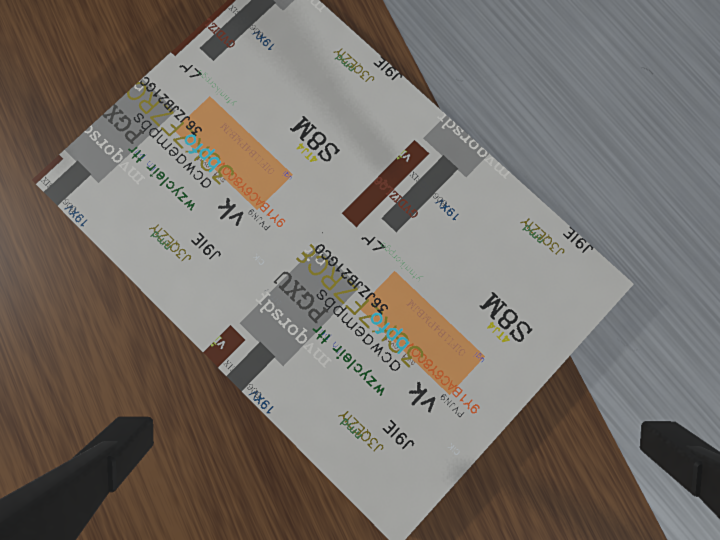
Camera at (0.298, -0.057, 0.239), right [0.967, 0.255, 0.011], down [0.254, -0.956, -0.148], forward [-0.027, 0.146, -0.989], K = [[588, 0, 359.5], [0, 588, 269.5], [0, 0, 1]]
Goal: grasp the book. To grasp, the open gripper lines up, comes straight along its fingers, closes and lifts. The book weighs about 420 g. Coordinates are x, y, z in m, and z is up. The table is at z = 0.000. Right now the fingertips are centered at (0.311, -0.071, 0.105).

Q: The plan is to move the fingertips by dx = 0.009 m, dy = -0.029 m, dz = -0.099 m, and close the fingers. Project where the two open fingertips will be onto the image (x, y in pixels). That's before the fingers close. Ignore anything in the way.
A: (242, 481) and (524, 483)

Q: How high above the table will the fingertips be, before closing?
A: 0.007 m

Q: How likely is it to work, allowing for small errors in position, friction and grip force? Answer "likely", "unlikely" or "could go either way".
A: unlikely
